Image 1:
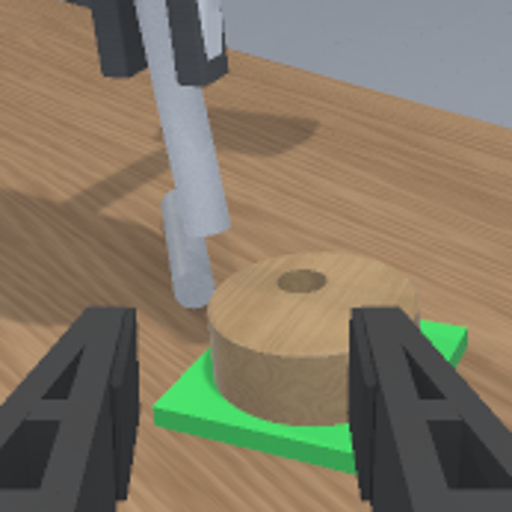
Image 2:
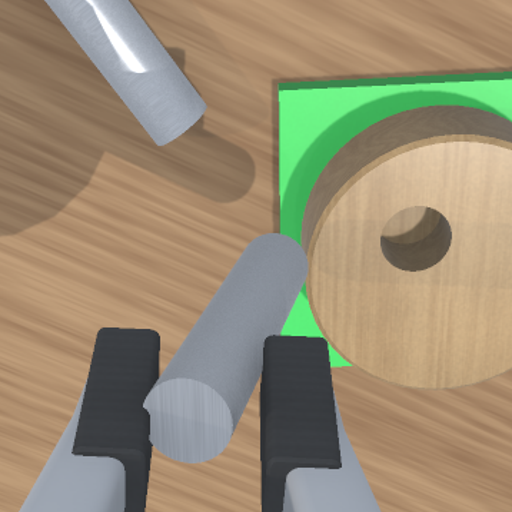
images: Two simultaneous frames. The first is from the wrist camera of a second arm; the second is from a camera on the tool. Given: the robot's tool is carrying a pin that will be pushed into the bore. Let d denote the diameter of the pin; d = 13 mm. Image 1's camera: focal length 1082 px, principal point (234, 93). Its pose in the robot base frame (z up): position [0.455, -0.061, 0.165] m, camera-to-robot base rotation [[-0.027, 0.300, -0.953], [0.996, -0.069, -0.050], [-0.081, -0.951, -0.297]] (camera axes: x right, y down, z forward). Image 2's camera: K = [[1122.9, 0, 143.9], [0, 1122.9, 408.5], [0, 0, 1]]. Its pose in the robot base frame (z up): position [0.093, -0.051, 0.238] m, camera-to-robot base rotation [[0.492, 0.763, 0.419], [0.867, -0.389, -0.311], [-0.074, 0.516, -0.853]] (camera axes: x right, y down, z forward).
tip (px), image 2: (274, 266)

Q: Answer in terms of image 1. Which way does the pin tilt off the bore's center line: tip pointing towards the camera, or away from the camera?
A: towards

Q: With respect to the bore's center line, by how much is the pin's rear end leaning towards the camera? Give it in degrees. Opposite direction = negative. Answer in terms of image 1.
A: -11
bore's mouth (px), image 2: (415, 239)

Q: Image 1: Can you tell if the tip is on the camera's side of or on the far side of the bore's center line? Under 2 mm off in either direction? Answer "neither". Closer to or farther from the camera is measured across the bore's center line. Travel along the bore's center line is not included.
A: far side

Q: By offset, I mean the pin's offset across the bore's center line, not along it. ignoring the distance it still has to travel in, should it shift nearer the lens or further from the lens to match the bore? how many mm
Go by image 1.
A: nearer the lens, 13.6 mm
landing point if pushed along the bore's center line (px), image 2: (273, 243)
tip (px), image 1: (208, 230)
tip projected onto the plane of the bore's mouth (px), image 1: (212, 266)
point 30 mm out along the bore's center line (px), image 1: (294, 179)

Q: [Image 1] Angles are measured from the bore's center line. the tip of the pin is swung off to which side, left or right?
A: right

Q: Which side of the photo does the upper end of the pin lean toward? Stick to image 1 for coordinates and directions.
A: The left.
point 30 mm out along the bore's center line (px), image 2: (438, 305)
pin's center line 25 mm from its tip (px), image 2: (249, 310)
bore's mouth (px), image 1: (301, 281)
